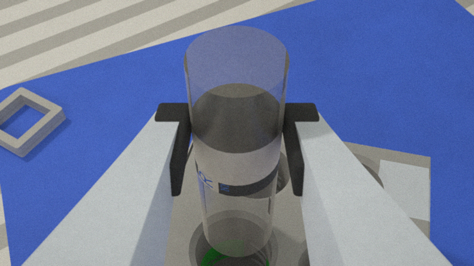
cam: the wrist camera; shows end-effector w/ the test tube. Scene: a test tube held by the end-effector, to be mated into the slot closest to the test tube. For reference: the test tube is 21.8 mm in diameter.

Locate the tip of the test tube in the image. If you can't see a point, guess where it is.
[237, 226]
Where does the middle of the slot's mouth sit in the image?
[233, 248]
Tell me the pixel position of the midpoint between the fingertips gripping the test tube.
[236, 116]
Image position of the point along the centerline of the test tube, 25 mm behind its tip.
[237, 183]
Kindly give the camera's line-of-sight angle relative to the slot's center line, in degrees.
27
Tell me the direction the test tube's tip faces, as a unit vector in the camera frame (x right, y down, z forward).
[0.00, 0.63, 0.78]
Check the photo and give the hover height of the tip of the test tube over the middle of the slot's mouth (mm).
7.9
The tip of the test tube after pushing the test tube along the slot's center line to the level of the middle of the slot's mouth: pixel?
[238, 238]
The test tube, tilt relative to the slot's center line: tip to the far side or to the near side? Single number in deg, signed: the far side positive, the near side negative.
1
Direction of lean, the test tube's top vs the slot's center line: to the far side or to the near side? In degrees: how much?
1° to the near side
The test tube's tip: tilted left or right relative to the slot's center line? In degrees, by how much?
1° left
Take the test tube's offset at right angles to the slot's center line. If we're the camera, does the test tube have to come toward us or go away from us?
toward us
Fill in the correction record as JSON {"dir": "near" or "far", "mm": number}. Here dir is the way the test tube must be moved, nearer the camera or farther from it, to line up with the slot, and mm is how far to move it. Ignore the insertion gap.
{"dir": "near", "mm": 3.6}
